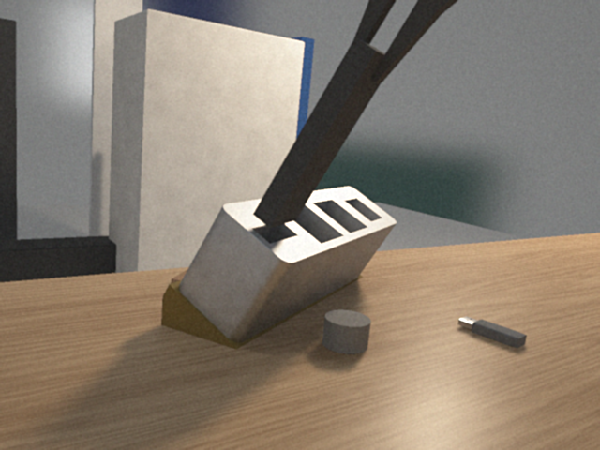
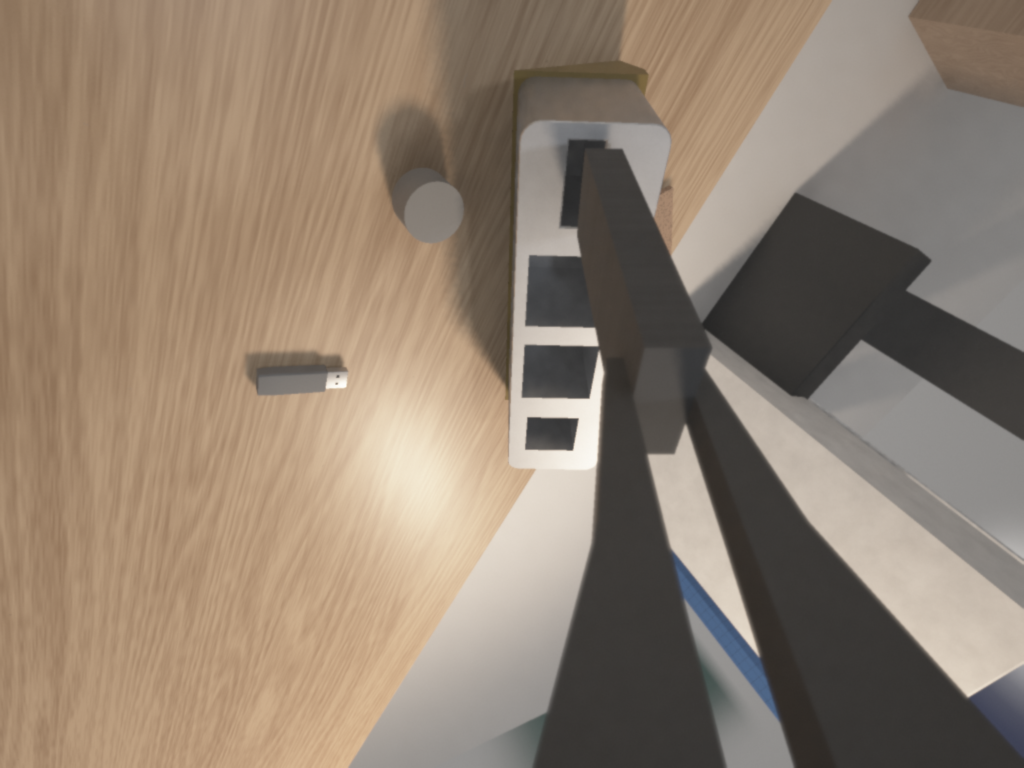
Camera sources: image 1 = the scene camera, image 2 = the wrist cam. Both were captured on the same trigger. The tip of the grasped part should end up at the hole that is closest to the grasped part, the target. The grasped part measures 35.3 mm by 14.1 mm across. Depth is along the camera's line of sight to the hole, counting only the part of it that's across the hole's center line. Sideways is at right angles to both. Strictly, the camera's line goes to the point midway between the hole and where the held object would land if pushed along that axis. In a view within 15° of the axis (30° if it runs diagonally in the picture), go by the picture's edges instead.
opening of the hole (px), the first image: (276, 231)
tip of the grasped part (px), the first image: (275, 217)
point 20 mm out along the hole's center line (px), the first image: (291, 206)
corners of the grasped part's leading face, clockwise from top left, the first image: (252, 214), (280, 208), (295, 220), (269, 228)
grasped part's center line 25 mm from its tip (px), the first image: (294, 185)
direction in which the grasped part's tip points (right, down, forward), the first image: [-0.49, 0.79, 0.37]
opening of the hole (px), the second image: (581, 186)
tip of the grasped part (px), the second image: (598, 194)
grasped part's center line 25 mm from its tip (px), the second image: (606, 223)
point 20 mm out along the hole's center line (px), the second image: (587, 208)
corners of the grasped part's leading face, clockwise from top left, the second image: (585, 148), (622, 148), (609, 235), (576, 235)
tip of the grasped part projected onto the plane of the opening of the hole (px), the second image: (596, 187)
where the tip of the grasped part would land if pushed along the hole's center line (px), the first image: (269, 226)
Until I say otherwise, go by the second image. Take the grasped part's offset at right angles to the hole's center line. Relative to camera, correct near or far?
Near
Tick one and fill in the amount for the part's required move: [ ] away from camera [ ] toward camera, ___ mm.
Toward camera, 2 mm
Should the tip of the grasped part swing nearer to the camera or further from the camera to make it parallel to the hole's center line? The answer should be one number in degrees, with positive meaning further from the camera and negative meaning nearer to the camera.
0.0
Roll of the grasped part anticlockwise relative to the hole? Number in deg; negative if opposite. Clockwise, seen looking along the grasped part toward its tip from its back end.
1.6
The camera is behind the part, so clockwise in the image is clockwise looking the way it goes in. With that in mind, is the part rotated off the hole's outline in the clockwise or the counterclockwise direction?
It's rotated off in the counterclockwise direction.
